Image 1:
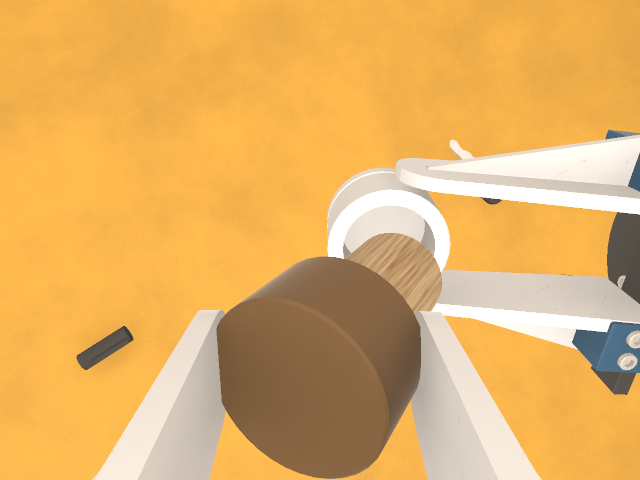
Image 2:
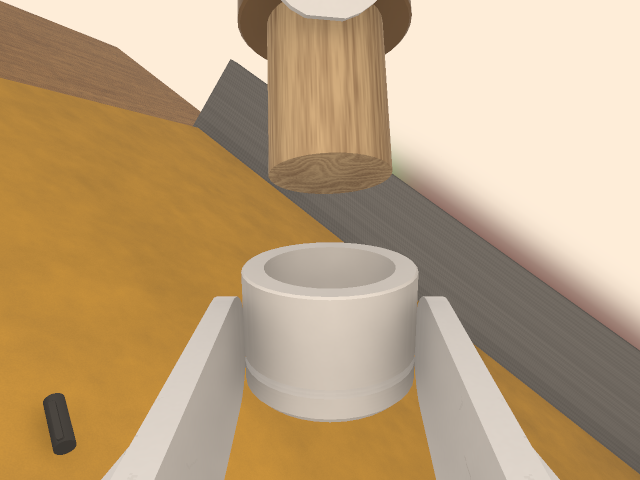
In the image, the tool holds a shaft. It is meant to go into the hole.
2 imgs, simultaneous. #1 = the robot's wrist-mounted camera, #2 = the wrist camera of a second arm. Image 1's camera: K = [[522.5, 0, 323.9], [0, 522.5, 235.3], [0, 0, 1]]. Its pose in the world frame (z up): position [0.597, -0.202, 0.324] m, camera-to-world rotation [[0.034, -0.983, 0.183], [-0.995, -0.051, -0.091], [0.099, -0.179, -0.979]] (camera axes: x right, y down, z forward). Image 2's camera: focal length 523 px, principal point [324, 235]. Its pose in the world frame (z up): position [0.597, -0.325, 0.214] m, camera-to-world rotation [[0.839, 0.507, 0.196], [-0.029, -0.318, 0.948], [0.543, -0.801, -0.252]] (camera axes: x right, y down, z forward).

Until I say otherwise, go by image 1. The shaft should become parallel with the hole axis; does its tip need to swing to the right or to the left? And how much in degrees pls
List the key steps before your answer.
Tip at [396, 277]
30 mm back along its center line: [342, 336]
If it were straight, that would be at [416, 349]
The difference has a component of 68.2 px to the left
At about 5.21 px/mm, that's 68.2 / 5.21 = 13.1 mm
Its rear end leans asin(13.1 / 30) = 26° that way, so its tip points to the right
So: 26° left
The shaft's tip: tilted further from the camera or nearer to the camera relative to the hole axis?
Further
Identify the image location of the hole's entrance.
[389, 248]
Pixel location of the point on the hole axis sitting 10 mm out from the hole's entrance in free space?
[393, 264]
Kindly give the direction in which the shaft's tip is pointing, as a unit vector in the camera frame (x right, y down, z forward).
[0.46, -0.32, 0.83]
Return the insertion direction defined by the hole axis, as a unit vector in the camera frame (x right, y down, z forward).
[0.00, -0.38, 0.92]
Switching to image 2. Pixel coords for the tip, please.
[330, 175]
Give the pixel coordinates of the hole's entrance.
[329, 265]
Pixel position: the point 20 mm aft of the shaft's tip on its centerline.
[326, 76]
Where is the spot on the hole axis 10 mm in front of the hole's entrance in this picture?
[329, 214]
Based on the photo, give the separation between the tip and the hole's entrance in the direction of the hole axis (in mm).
17.2
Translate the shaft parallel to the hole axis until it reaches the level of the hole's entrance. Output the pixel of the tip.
[330, 264]
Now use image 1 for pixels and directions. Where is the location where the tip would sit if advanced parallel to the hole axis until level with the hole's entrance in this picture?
[388, 248]
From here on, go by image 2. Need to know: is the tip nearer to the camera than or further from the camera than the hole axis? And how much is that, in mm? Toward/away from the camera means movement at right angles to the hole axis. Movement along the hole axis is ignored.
0.3 mm further
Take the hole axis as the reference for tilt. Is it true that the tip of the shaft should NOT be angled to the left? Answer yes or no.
no
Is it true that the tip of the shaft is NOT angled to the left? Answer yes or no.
yes
